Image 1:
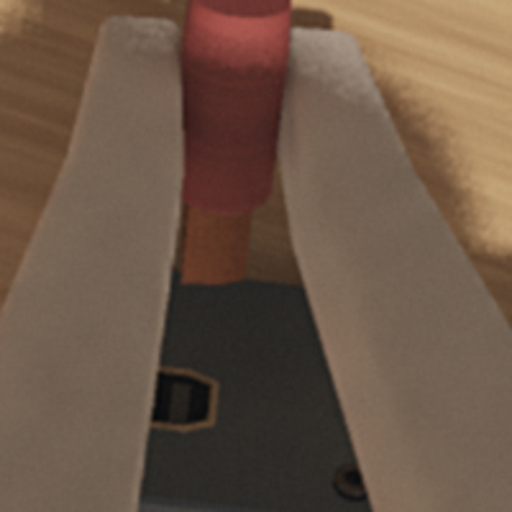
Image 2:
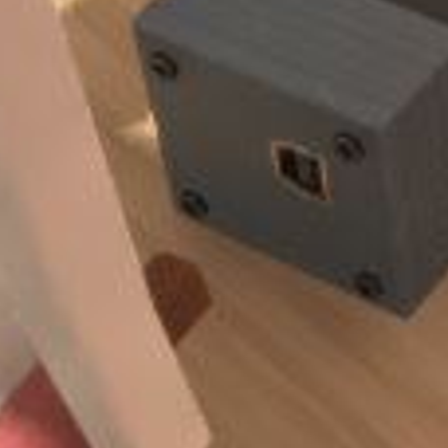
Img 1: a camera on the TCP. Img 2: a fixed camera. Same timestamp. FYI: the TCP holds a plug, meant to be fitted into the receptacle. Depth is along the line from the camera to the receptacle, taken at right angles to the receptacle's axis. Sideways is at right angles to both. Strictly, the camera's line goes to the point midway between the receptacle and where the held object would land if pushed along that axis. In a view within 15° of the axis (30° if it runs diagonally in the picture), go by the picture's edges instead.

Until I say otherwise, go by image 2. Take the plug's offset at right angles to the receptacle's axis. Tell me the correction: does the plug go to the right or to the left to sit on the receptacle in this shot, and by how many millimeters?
To the right, 1.9 millimeters
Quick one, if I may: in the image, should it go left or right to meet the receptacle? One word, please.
right
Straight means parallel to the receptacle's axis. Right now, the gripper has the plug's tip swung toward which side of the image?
Left
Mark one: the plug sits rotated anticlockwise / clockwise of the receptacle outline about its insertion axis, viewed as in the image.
anticlockwise
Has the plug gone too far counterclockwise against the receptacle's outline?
Yes
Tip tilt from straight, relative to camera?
3.5° toward the camera.
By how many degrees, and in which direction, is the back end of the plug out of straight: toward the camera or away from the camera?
3.5°, away from the camera
